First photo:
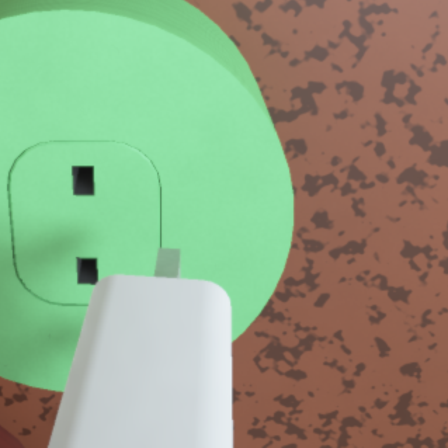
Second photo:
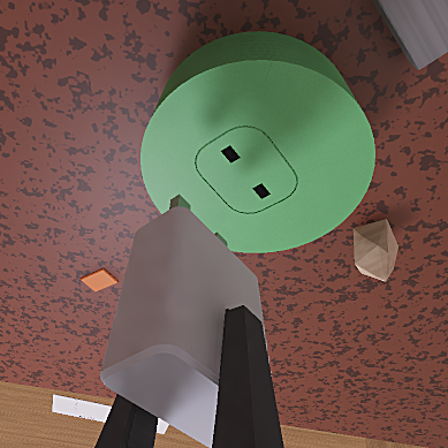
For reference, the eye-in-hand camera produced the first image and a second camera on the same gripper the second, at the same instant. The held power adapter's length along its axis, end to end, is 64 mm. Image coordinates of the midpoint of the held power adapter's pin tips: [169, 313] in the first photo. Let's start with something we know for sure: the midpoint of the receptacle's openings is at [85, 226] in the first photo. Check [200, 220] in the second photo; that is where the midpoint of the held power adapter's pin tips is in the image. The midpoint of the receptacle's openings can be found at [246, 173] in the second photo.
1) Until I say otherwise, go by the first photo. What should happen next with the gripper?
Swing the held power adapter's back end 5° right, pivoting on its leading end. Shift the held power adapter 17.8 mm left and 3.4 mm closer to the camera. Then guide it straight in.
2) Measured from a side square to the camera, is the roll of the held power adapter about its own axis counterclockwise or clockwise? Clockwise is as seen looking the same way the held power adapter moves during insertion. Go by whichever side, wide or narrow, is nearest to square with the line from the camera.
counterclockwise
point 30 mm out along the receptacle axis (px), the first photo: [69, 319]
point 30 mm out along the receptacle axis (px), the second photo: [247, 225]
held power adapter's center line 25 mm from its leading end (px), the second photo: [198, 272]
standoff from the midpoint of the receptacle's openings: 21.7 mm
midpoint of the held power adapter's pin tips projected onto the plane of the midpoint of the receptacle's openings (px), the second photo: [204, 185]
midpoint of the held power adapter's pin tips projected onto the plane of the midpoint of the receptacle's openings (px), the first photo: [167, 247]
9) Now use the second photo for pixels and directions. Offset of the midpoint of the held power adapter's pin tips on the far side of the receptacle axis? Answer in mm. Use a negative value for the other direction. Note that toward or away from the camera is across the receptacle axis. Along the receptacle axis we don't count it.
7.3
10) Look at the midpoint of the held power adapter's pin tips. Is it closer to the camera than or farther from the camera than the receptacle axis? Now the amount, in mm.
7.3 mm farther
